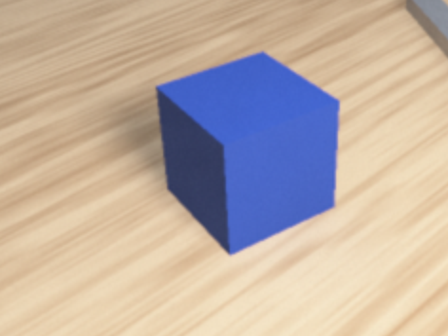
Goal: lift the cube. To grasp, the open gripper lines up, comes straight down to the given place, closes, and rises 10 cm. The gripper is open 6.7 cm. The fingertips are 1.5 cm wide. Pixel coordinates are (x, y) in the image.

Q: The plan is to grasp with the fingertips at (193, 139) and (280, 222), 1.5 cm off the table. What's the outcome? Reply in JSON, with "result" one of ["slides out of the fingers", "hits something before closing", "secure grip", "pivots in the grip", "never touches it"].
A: {"result": "secure grip"}
